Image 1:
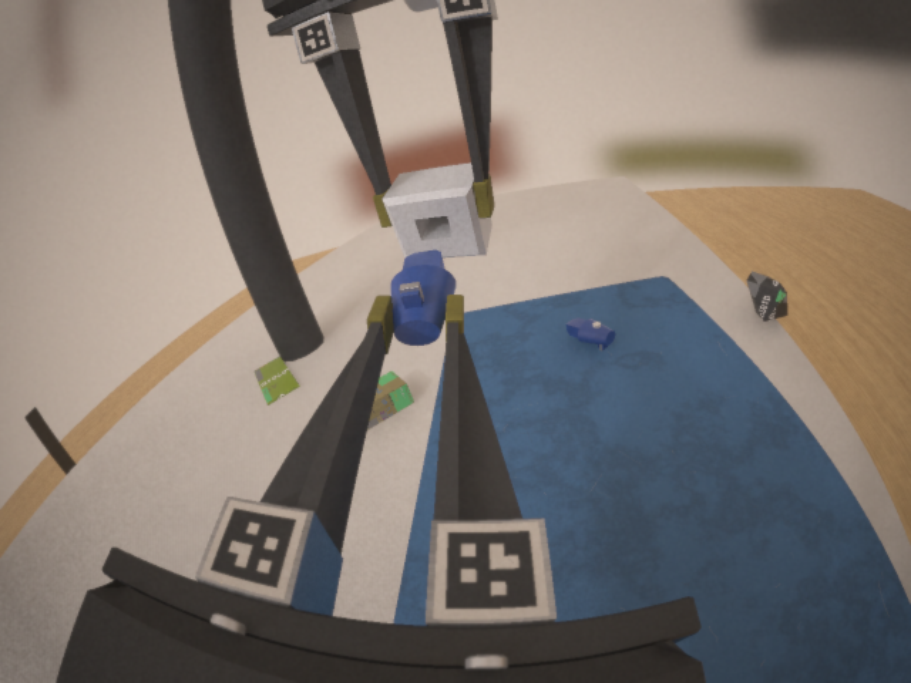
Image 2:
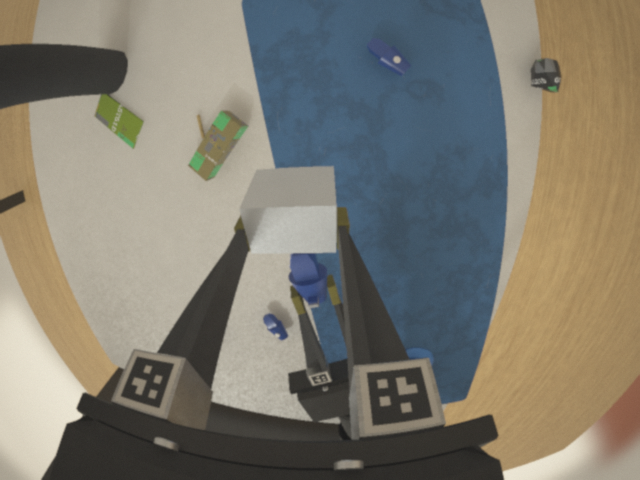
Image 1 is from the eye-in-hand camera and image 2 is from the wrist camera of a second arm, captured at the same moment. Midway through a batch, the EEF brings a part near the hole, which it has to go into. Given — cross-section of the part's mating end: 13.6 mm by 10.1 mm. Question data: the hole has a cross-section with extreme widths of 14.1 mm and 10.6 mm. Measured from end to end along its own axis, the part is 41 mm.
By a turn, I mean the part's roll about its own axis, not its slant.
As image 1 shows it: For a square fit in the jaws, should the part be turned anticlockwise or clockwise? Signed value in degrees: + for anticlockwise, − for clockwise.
-9

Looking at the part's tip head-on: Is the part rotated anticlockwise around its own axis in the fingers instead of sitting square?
no
